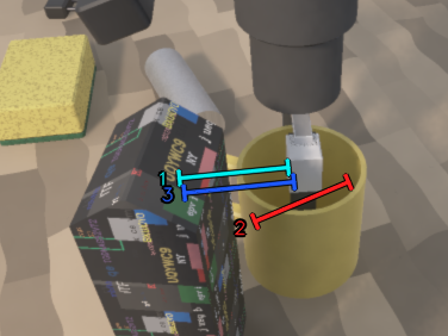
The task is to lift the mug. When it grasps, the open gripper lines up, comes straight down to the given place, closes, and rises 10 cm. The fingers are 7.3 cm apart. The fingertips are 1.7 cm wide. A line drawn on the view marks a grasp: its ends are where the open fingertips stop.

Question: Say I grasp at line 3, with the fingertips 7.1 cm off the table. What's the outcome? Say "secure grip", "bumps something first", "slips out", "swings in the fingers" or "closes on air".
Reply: secure grip
